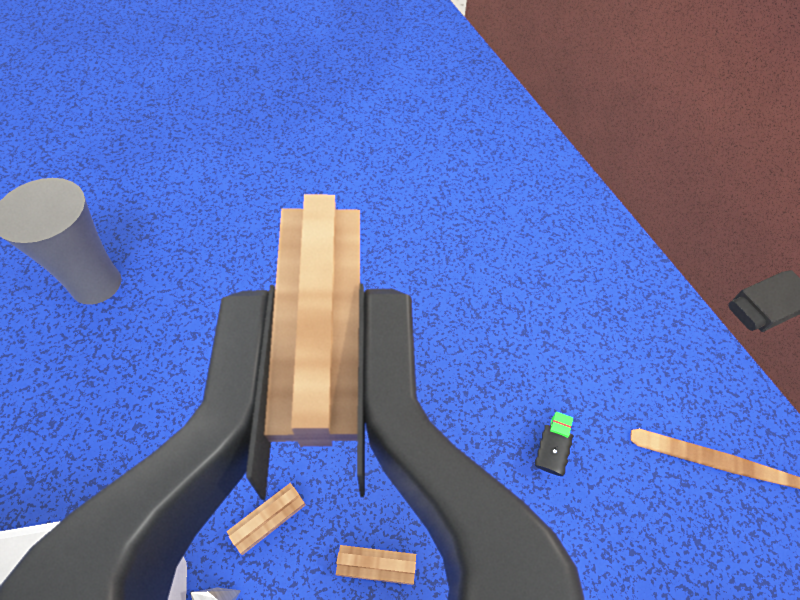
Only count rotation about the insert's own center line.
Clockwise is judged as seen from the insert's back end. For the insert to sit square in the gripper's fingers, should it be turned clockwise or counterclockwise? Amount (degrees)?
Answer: 3 degrees counterclockwise

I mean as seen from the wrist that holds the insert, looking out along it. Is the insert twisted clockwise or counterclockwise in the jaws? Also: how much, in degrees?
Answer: 3 degrees clockwise
